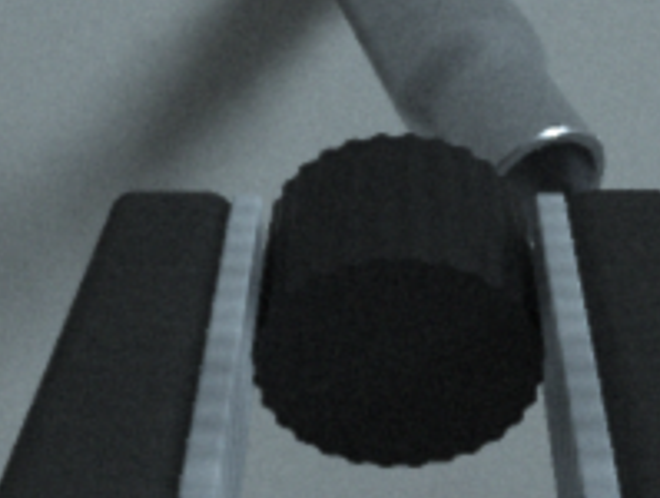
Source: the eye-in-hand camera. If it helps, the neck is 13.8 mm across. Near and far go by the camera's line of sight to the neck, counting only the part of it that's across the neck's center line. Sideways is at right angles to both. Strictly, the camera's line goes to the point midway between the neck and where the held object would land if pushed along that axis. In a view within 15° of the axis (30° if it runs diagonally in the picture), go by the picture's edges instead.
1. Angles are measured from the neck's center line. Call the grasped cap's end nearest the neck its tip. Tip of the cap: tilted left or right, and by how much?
Right by 19°
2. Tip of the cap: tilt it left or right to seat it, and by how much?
Left by 19°
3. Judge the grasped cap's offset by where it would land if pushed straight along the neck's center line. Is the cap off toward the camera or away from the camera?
toward the camera
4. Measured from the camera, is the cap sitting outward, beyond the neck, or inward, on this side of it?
Inward
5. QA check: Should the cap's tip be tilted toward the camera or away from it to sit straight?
The tip should be tilted 11° toward the camera.
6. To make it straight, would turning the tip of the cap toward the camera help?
Yes
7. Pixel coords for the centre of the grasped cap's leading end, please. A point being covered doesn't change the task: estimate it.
(397, 235)
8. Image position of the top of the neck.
(544, 189)
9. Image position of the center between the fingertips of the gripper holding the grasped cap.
(397, 240)
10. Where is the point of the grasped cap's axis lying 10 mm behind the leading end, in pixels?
(398, 347)
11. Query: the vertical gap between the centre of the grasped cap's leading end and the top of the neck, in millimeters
6.4 mm
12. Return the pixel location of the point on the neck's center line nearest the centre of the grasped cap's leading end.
(579, 242)
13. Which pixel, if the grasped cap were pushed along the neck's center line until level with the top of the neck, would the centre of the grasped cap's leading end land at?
(369, 176)
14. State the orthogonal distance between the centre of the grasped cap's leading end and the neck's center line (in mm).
19.4 mm
